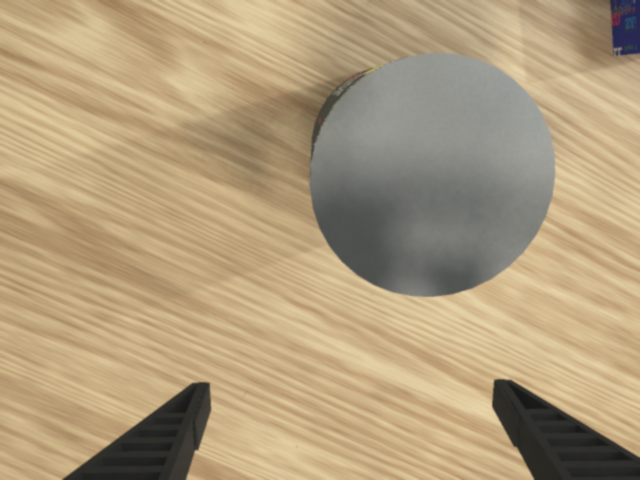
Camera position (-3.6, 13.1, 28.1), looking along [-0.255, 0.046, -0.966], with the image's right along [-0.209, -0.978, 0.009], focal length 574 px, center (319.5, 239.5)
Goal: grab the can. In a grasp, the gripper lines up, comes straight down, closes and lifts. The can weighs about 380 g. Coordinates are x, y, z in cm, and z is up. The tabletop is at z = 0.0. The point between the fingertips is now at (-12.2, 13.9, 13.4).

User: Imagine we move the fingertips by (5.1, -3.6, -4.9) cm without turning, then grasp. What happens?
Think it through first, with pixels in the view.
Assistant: Open fingertips: (298, 172) and (533, 170)
Their height above the table: 8.5 cm
Way in: clear.
The fingers overlap it by 2.5 cm from their tips.
Width at the pads: 7.3 cm
Once gripped, the pads press on it head-on.
Weight: about 380 g
Center of mass: (404, 159), 0.1 cm horizontally from the middle of where it's gripped
The pads can hold that.
Answer: It's held firmly, and lifts cleanly.

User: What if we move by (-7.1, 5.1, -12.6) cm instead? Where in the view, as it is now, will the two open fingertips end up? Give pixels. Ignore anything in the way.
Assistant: (194, 407) and (345, 405)
